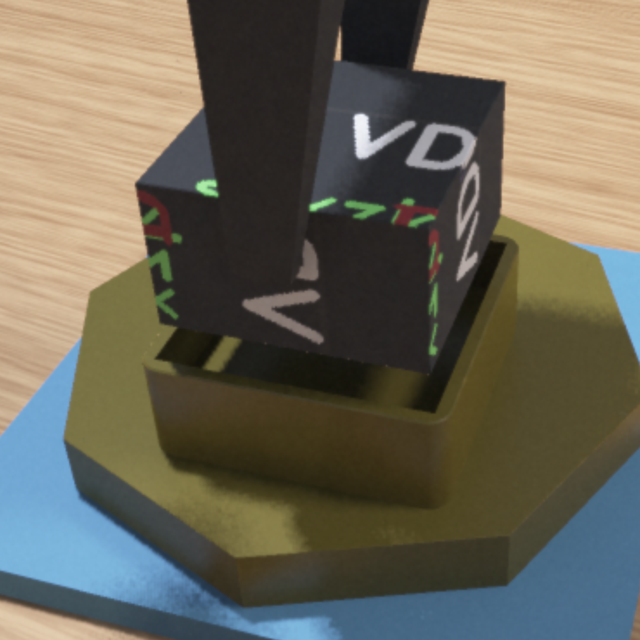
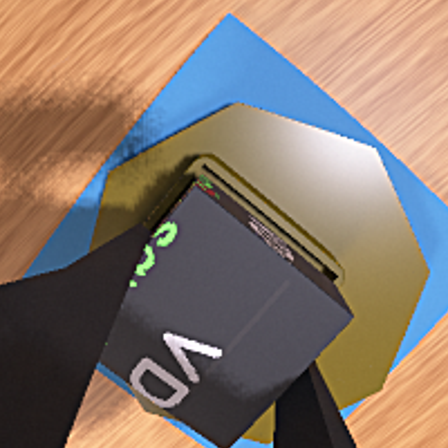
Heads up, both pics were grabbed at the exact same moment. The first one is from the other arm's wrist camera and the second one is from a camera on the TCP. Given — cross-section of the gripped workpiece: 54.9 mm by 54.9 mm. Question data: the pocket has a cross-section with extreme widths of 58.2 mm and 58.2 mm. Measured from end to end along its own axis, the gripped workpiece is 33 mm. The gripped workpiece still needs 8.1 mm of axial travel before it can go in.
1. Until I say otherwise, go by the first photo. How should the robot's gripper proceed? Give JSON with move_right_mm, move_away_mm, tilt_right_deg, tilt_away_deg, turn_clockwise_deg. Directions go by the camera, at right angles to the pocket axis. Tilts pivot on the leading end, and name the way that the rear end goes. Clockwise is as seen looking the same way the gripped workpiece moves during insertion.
{"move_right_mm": -0.2, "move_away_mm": 0.4, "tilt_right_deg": 0, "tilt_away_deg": 0, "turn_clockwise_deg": 0}
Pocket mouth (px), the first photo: (340, 298)
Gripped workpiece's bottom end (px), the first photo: (339, 267)
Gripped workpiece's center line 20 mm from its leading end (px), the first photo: (334, 185)
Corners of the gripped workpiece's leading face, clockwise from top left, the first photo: (266, 181), (500, 216), (430, 375), (159, 324)
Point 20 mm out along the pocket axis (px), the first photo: (335, 218)
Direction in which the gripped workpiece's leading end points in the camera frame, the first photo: [0.03, 0.79, 0.61]
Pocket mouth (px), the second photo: (216, 287)
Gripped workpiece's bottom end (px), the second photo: (214, 294)
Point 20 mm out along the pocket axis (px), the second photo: (214, 305)
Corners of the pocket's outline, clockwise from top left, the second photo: (203, 163), (338, 276), (228, 397), (96, 298)
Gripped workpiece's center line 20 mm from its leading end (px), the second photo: (212, 314)
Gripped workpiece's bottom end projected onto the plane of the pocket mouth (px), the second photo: (215, 287)
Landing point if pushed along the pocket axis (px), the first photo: (341, 299)

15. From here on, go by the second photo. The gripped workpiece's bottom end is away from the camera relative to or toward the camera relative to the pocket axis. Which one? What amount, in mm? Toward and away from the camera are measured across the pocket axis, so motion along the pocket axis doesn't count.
0 mm

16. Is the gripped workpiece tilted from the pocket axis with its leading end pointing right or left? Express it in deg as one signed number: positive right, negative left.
+0.1
